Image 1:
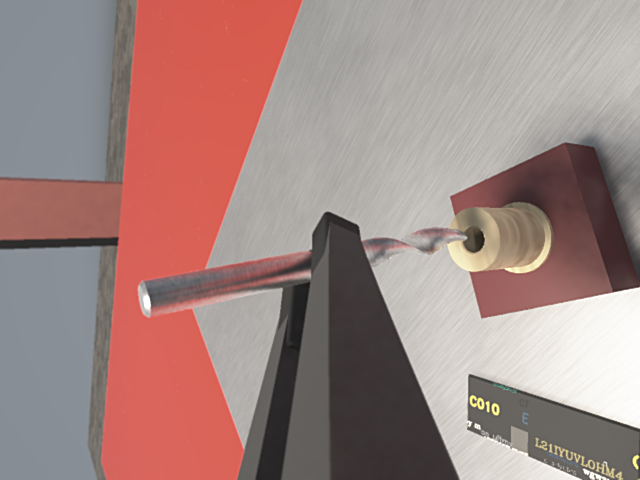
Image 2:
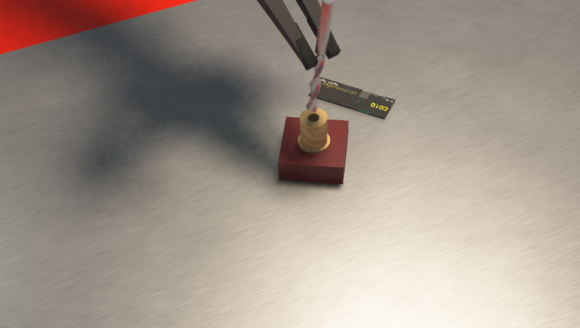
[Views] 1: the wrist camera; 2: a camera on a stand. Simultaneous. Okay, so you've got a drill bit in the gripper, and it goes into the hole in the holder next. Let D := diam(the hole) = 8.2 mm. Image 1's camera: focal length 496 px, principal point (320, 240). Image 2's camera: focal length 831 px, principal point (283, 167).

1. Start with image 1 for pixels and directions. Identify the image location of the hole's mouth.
(472, 239)

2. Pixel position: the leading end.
(457, 235)

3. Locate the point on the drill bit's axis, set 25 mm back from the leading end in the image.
(390, 249)

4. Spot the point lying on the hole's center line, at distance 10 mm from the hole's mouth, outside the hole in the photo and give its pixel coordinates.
(450, 240)

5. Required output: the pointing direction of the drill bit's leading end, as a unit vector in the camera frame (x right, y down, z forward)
[0.86, -0.15, 0.49]

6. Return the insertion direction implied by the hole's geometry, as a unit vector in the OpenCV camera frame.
[0.82, -0.03, 0.58]

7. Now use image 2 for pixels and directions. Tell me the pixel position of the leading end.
(311, 109)

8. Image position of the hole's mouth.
(313, 117)

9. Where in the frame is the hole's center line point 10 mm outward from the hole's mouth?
(313, 107)

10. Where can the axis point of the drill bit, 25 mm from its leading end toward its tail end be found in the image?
(315, 81)

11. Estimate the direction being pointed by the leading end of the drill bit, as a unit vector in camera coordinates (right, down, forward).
[-0.10, 0.72, 0.69]

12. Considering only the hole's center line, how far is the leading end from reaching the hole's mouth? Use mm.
8 mm

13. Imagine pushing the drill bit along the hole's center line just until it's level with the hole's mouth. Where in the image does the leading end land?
(311, 118)

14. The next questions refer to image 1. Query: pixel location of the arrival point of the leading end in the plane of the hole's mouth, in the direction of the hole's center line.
(475, 234)

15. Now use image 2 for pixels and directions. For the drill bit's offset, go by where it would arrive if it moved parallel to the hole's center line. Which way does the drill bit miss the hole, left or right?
left

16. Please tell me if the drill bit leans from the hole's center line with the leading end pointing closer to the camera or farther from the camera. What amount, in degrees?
4 degrees closer
